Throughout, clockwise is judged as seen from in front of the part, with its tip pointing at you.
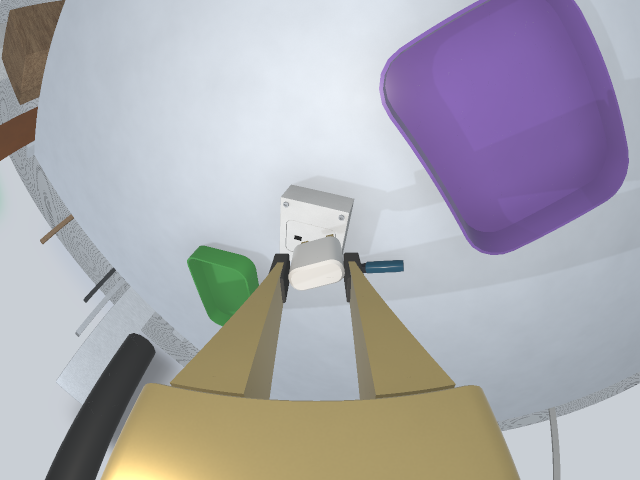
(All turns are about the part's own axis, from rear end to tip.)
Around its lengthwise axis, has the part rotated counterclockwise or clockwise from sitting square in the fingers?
Clockwise
